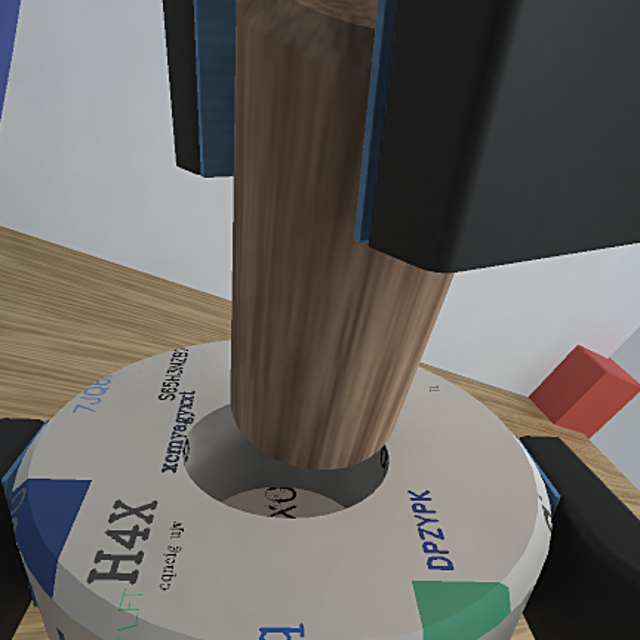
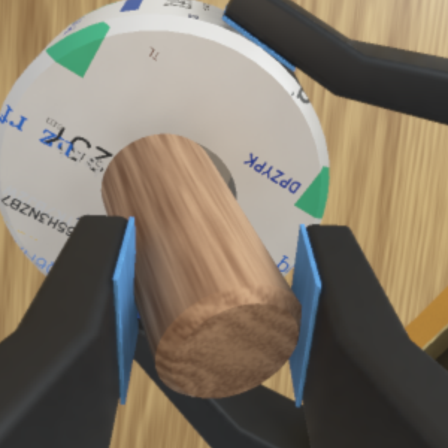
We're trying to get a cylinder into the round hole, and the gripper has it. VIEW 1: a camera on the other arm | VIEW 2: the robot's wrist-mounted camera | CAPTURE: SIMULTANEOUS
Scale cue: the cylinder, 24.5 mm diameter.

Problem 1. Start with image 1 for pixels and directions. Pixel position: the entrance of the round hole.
(286, 448)
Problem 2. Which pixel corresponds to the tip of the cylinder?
(312, 409)
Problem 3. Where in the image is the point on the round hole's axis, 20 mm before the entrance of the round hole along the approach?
(293, 317)
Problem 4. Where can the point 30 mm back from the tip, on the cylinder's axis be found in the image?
(348, 227)
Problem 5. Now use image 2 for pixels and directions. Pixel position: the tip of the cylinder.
(157, 181)
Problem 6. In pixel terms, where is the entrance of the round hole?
(171, 199)
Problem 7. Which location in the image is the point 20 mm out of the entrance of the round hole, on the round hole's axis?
(167, 245)
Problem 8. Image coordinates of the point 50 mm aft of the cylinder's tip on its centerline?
(235, 349)
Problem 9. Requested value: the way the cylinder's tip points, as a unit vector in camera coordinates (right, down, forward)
[-0.36, -0.61, 0.71]
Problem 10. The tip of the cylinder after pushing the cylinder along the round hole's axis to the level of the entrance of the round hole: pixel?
(158, 174)
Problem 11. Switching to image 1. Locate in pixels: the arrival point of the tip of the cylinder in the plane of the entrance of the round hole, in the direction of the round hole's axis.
(310, 428)
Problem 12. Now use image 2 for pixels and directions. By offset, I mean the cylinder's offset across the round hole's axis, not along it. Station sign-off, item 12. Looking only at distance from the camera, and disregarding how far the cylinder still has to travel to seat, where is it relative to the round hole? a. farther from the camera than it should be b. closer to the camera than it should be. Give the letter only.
b
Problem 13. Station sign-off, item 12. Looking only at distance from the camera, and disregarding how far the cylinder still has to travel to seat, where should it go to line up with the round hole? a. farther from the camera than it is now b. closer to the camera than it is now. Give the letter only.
a
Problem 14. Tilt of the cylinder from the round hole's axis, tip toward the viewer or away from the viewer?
Toward
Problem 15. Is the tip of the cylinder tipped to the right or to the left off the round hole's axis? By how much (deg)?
Left, 17.3°
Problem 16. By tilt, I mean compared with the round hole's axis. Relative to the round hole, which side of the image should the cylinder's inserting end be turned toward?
Right
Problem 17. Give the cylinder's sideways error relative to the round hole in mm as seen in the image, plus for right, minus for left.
-3 mm
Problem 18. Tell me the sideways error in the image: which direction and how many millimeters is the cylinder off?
Left, 3 mm
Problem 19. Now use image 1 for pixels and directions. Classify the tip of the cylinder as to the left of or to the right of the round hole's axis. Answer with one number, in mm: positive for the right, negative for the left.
+3
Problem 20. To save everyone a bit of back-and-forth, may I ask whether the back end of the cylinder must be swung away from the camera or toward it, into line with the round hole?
Away
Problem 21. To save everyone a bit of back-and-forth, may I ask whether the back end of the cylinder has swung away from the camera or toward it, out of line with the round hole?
Toward
